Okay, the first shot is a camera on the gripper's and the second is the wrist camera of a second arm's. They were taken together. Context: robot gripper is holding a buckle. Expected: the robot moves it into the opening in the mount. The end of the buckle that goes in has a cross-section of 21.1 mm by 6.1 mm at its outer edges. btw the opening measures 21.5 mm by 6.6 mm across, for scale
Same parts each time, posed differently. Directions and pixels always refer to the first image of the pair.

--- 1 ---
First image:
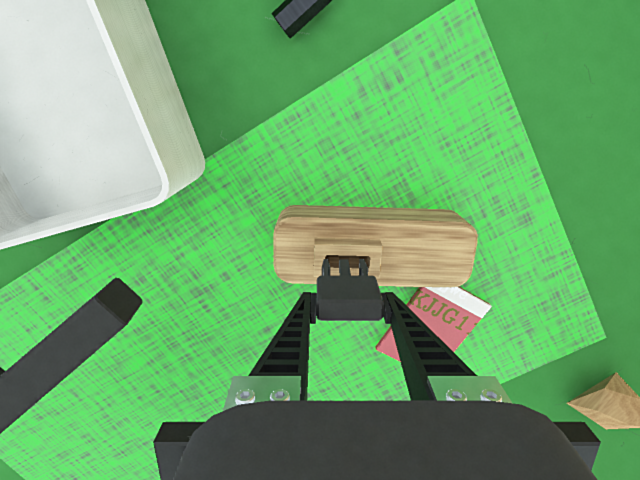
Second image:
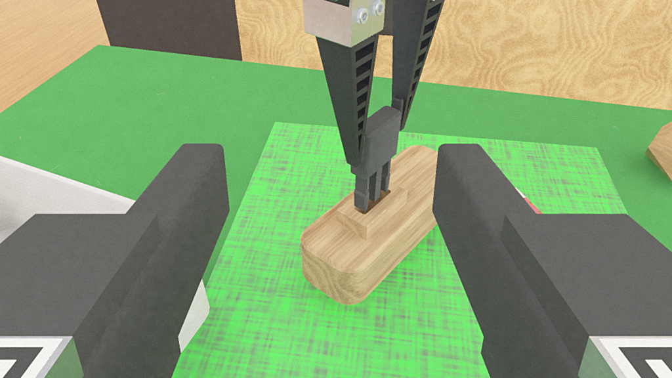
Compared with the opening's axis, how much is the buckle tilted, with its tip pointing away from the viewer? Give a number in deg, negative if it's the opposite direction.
0
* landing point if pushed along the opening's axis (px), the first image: (343, 262)
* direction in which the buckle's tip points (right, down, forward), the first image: [0.00, -0.34, 0.94]
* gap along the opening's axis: 2.9 mm

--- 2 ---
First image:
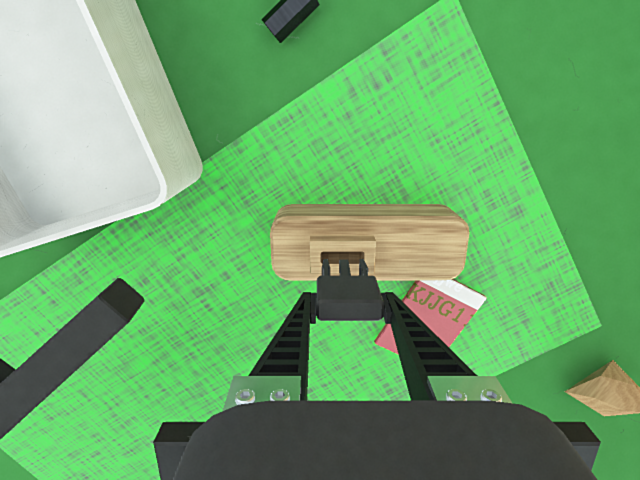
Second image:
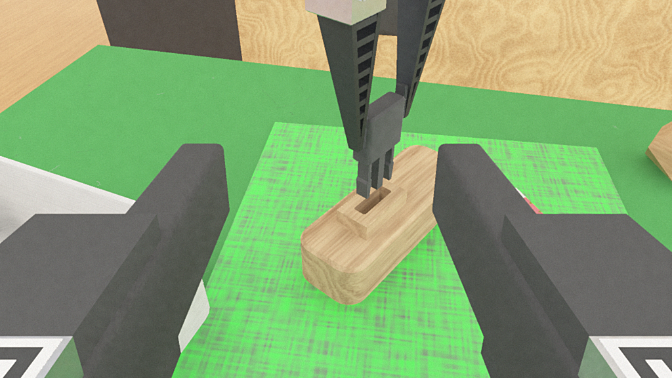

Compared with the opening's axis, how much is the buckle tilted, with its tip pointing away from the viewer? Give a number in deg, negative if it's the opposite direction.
0

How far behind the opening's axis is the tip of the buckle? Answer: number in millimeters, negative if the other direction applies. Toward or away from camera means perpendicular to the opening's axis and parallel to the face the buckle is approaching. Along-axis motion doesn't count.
0.0
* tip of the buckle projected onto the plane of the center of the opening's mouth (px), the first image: (342, 257)
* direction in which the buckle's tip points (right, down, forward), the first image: [0.00, -0.34, 0.94]
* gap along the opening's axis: 8.7 mm

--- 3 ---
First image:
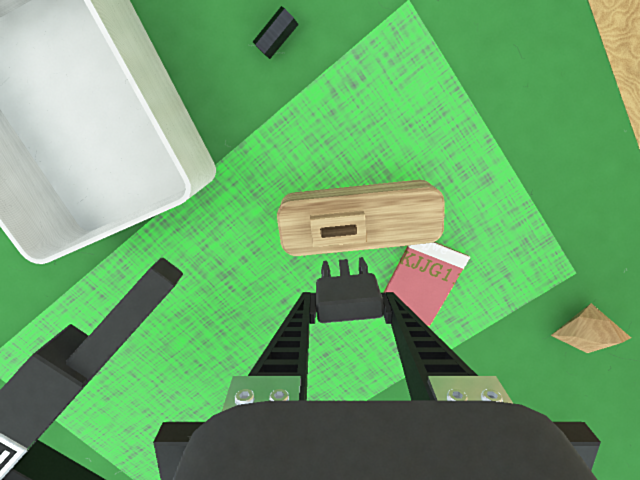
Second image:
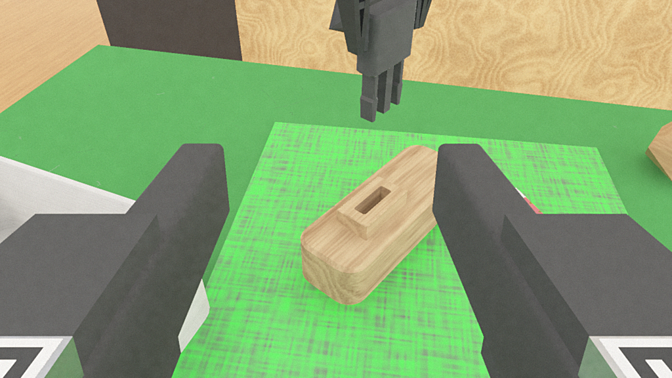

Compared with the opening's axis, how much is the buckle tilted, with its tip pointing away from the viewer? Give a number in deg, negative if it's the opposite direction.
0

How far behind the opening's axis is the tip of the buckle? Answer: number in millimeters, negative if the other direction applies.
0.2
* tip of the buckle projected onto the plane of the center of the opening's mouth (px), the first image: (338, 231)
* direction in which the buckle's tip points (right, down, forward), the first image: [0.00, -0.34, 0.94]
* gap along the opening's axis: 48.7 mm

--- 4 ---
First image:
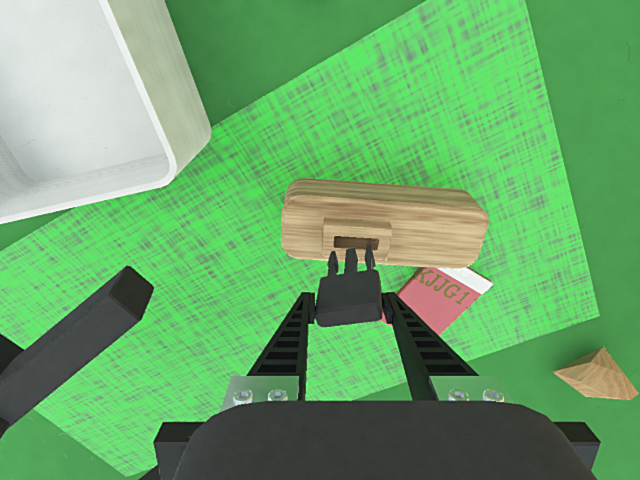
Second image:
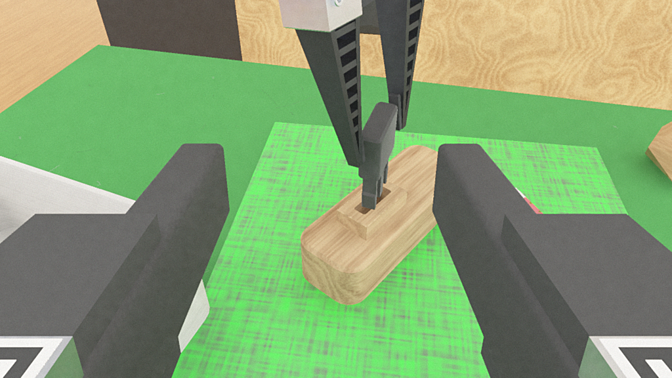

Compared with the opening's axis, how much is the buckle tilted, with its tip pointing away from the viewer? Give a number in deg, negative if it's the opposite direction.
-2

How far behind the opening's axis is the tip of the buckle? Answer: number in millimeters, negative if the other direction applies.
1.4
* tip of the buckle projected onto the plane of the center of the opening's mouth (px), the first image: (351, 246)
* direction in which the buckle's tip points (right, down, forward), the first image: [0.11, -0.53, 0.84]
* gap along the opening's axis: 6.5 mm
